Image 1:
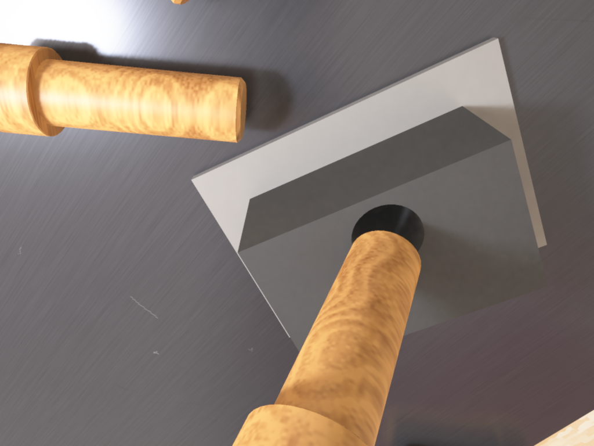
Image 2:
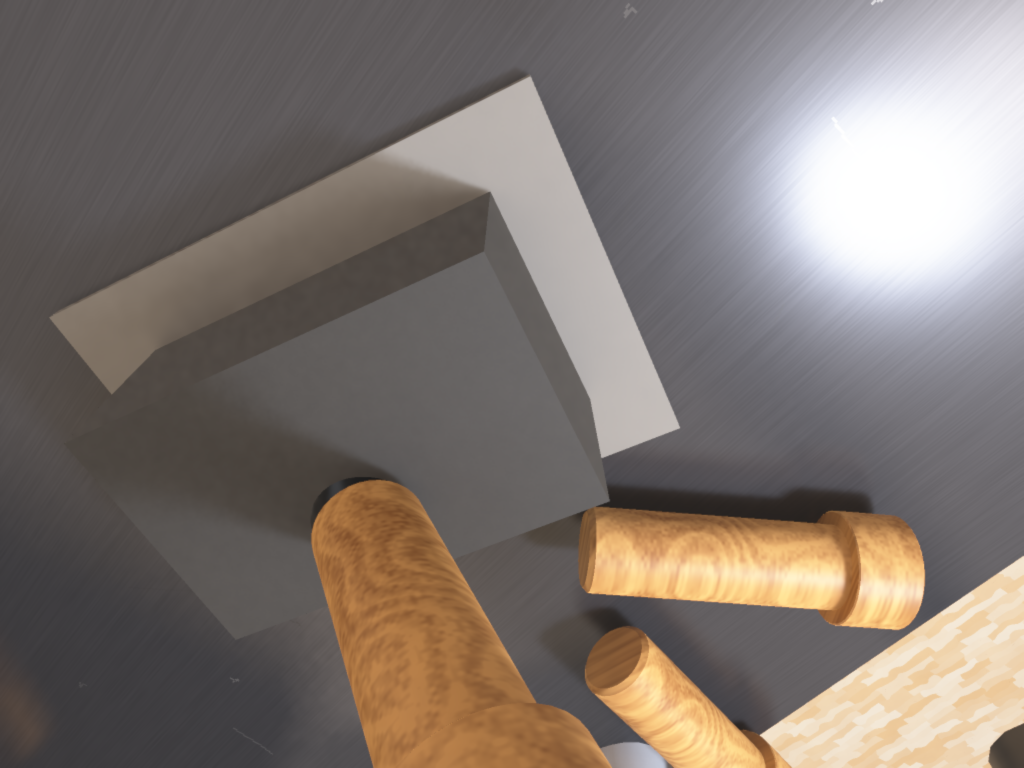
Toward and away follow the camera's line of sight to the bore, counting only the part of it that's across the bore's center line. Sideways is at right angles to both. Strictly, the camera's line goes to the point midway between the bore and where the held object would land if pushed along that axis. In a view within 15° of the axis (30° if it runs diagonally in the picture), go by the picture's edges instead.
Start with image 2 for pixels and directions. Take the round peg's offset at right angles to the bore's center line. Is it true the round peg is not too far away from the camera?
Yes

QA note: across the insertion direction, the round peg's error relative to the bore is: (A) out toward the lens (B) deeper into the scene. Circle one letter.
A

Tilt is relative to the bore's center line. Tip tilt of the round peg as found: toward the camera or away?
As found, the tip is tilted 13° away from the camera.

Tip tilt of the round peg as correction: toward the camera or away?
As correction, the tip should be tilted 13° toward the camera.

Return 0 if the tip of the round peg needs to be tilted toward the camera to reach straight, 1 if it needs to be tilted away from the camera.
0

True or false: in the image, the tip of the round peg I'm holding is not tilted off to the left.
False
